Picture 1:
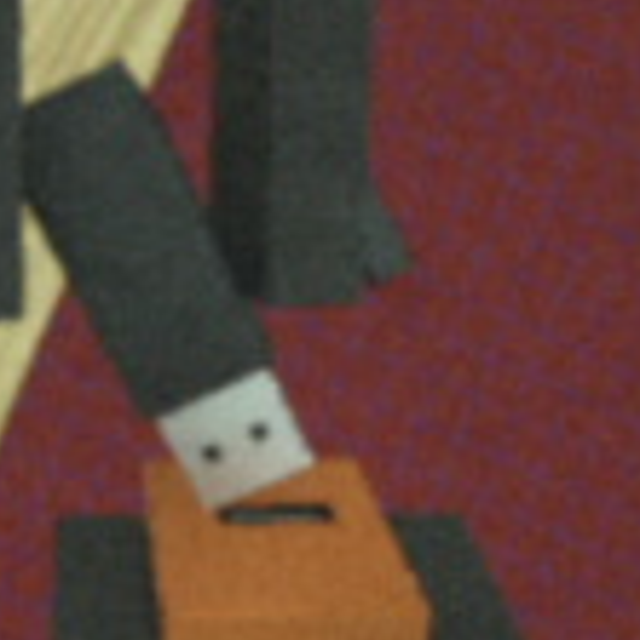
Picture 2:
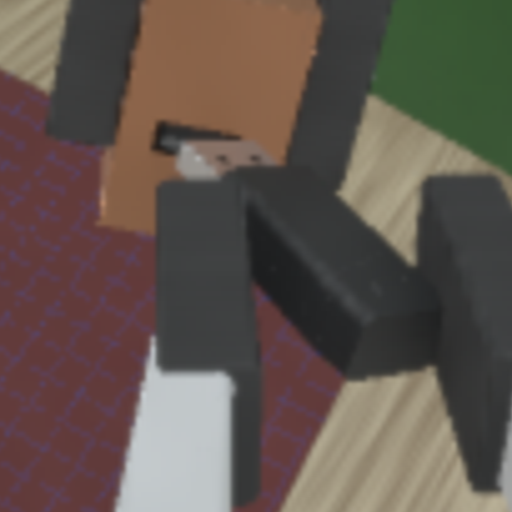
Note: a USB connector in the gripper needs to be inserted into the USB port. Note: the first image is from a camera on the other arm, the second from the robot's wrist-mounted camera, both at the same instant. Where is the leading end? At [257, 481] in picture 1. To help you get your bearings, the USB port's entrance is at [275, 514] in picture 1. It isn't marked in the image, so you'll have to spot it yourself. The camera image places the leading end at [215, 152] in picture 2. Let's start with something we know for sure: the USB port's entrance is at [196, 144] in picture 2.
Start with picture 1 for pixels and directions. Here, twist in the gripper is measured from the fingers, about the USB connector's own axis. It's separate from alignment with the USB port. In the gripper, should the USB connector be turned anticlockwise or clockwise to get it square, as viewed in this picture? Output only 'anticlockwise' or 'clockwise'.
anticlockwise
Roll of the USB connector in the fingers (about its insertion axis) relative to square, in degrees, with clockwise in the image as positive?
17°
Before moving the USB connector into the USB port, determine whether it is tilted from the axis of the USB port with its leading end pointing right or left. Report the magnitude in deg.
Right, 27 deg
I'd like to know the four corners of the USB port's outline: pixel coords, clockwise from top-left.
[213, 504], [331, 503], [339, 523], [218, 524]
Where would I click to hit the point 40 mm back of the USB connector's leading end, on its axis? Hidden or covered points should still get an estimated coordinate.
[80, 135]
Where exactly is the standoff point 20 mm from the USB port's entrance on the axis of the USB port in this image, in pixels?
[285, 332]
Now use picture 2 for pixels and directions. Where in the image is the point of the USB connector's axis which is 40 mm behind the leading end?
[376, 319]
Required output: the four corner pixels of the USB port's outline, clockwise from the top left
[157, 119], [243, 136], [235, 168], [149, 152]
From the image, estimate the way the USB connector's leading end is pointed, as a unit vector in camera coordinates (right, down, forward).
[-0.46, -0.50, 0.73]
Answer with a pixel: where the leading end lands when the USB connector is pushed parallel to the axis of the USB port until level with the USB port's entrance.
[213, 141]
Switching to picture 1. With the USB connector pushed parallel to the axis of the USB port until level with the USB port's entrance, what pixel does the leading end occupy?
[255, 518]
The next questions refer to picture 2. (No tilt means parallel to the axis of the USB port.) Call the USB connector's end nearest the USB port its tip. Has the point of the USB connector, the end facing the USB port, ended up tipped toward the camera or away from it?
Toward the camera
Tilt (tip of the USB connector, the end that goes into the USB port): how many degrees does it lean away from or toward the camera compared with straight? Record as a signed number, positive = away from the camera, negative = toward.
-12°
